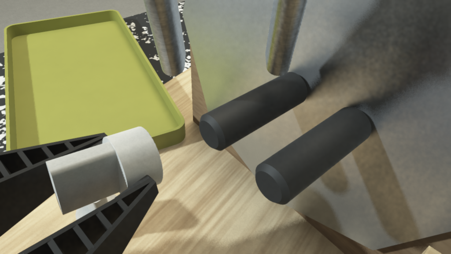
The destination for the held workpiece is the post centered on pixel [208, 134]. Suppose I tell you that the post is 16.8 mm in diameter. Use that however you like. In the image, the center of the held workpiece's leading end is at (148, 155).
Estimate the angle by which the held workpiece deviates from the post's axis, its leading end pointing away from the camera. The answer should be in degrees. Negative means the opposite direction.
2
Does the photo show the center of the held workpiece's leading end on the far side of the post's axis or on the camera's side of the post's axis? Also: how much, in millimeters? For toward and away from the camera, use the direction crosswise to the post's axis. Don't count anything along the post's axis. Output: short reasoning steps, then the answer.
Leading end at (148, 155), post at (208, 134)
Gap along the axis ≈ 20.0 mm
Pushed straight on, it lands at (186, 135)
Its miss has a component of 19.3 px away from the camera
Scale that way ≈ 0.96 px/mm
Offset = 19.3 / 0.96 = 20.1 mm
Answer: far side, 20.1 mm
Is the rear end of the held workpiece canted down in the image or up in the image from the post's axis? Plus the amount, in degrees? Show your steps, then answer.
Leading end at (148, 155)
30 mm back along its center line: (77, 181)
If it were straight, that would be at (81, 191)
The difference has a component of 10.4 px up in the image
At about 2.59 px/mm, that's 10.4 / 2.59 = 4.0 mm
Its rear end leans asin(4.0 / 30) = 8° that way, so its leading end points down in the image
Answer: up, 8°
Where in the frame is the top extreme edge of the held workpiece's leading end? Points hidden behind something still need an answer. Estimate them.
(138, 127)
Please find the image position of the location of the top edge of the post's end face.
(201, 121)
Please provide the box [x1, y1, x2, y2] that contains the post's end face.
[199, 120, 218, 148]
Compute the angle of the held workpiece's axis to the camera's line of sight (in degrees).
72°
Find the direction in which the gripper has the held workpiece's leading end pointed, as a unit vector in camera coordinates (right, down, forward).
[0.80, -0.29, 0.53]
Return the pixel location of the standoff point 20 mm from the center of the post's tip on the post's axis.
(167, 157)
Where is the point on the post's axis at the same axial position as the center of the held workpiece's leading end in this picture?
(167, 157)
